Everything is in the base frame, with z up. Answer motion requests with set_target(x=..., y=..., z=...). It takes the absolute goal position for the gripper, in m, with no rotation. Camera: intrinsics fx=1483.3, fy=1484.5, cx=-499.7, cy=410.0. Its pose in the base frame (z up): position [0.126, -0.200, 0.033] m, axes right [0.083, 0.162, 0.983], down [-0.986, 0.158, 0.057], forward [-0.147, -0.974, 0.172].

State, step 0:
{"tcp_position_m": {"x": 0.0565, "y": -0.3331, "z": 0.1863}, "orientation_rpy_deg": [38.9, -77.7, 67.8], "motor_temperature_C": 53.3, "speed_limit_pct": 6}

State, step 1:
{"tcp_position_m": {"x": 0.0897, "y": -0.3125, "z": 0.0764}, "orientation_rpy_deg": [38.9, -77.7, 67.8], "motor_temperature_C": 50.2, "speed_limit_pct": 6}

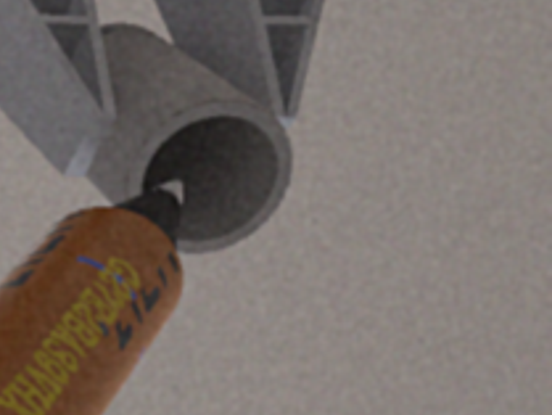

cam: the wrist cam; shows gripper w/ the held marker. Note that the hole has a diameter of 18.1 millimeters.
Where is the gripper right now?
{"x": 0.0897, "y": -0.3125, "z": 0.0764}
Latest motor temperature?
50.2 C
